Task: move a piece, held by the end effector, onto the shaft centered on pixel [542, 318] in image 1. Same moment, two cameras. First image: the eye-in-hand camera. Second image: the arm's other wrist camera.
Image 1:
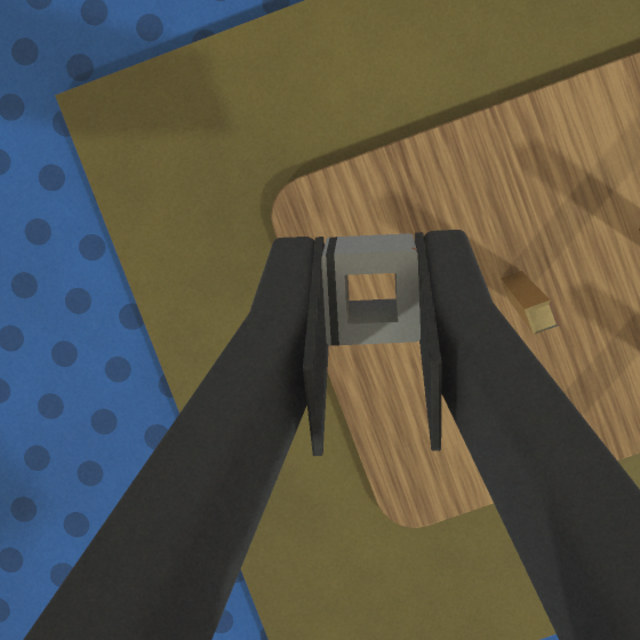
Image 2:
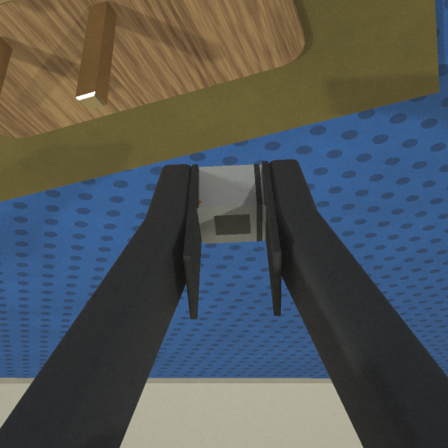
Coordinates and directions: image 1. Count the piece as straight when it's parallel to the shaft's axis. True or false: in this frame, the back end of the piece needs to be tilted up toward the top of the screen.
True
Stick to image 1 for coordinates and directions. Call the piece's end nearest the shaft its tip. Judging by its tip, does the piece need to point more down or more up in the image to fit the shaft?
down
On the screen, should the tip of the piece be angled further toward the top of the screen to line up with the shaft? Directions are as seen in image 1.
No
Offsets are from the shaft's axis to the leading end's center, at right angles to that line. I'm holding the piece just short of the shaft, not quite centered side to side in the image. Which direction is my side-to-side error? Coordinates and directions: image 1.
Leftward.
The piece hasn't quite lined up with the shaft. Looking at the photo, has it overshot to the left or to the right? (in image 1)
It has overshot to the left.
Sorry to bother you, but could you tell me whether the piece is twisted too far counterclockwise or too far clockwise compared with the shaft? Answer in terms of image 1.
Clockwise
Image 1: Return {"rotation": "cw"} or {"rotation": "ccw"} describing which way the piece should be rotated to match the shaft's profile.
{"rotation": "ccw"}
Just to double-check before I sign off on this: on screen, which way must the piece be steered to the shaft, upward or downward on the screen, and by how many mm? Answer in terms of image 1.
Downward, 13.6 mm
